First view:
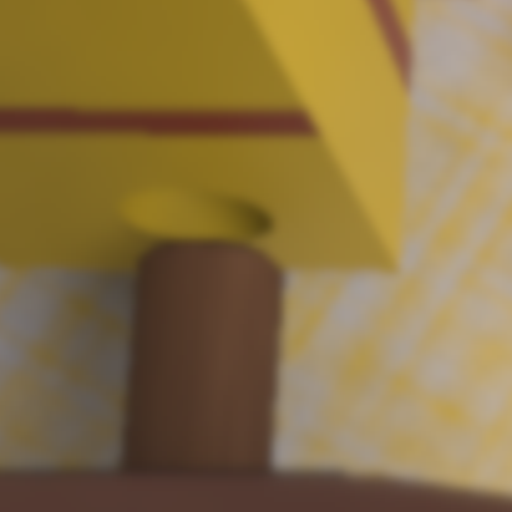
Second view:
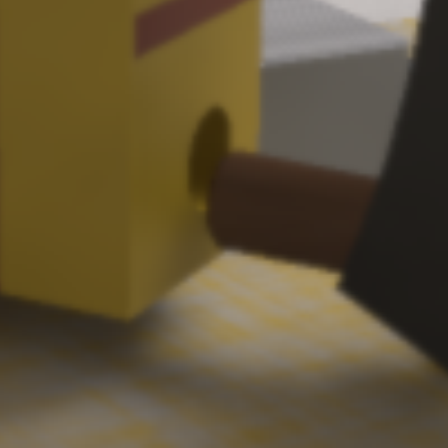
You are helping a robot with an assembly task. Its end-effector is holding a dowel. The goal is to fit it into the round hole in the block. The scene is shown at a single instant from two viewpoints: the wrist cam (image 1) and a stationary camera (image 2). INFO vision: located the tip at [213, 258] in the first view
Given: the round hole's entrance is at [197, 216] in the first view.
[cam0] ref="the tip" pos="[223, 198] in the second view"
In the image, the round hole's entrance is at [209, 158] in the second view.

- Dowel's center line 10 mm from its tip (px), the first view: [200, 417]
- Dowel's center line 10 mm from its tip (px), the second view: [331, 220]
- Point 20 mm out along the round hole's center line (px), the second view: [428, 202]
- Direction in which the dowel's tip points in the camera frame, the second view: [-0.95, -0.23, 0.22]
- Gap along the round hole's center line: 1.4 mm
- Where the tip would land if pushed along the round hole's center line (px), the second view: [209, 195]
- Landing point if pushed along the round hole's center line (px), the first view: [214, 236]
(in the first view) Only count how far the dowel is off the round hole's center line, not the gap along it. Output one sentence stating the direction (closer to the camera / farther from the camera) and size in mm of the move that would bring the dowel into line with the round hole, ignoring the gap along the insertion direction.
Move it 3.2 mm closer to the camera.
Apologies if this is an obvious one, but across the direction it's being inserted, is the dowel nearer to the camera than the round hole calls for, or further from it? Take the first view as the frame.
further
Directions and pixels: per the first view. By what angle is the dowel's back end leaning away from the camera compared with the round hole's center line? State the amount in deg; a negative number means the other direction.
0
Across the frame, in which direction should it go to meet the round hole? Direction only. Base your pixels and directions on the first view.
left
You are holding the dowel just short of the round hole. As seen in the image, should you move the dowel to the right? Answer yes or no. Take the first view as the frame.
No
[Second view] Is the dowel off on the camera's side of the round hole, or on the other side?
the other side
